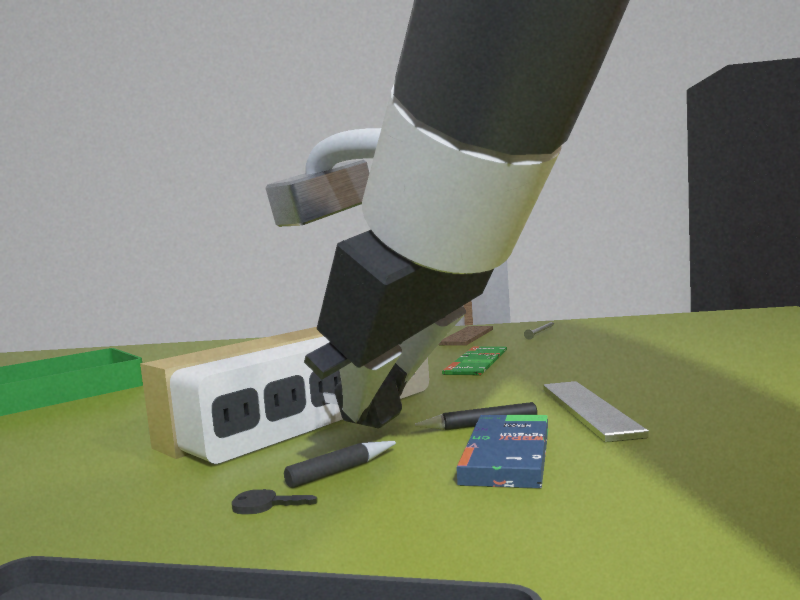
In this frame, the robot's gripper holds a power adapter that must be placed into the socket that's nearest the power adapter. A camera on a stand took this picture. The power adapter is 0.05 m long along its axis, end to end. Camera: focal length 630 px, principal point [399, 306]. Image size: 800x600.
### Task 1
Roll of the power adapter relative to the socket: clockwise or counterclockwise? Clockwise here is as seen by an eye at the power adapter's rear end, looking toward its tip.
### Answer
Counterclockwise

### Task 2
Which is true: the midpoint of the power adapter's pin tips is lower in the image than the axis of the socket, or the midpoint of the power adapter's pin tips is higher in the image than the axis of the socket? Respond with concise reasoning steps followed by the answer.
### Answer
Tip at [332, 392], socket at [328, 385]
Gap along the axis ≈ 6.9 mm
Pushed straight in, it lands at [325, 391]
Its miss has a component of 6.6 px toward the bottom of the picture
Scale that way ≈ 1.6 px/mm
Offset = 6.6 / 1.6 = 4.1 mm
So: Lower

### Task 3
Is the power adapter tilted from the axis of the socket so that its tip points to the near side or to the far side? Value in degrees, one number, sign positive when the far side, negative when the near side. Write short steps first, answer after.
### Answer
If it were straight, the power adapter would be seen about 41° from end-on
It's seen about 39° from end-on
Its rear end leans 41 - 39 = 2° to the near side, so its tip points to the far side
So: 2

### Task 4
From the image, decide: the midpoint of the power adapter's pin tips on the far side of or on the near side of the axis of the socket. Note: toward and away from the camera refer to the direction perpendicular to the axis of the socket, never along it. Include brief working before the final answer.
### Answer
Tip at [332, 392], socket at [328, 385]
Gap along the axis ≈ 6.9 mm
Pushed straight in, it lands at [325, 391]
Its miss has a component of 2.1 px to the near side
Scale that way ≈ 1.21 px/mm
Offset = 2.1 / 1.21 = 1.7 mm
So: Near side
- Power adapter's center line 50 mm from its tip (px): [387, 402]
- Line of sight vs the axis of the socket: 40 deg
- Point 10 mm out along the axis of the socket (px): [339, 387]
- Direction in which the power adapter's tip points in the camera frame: [-0.70, -0.01, 0.71]
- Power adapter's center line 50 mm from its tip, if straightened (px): [388, 403]
